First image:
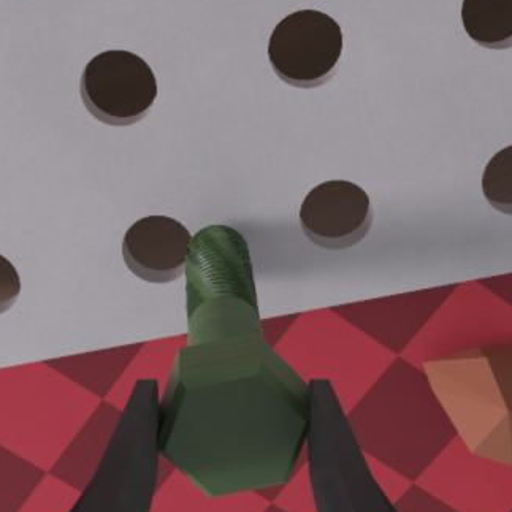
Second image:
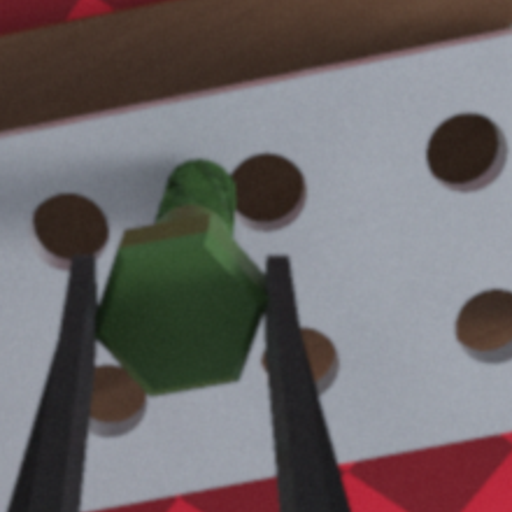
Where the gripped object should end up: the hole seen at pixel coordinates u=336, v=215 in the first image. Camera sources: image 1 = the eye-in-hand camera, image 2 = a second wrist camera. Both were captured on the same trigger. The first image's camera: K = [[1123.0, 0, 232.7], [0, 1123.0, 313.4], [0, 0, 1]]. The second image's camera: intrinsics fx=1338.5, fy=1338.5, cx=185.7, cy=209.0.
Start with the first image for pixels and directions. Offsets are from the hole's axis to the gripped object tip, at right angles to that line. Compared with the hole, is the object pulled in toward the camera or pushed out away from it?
Pushed out
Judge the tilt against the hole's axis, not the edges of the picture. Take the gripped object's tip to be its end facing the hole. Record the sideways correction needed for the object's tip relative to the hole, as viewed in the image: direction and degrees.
Right, 3°
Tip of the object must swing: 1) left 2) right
2
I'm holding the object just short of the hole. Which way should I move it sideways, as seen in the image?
Right.
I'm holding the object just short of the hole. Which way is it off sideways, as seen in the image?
Left.
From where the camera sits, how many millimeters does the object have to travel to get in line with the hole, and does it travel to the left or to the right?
18.9 mm, to the right
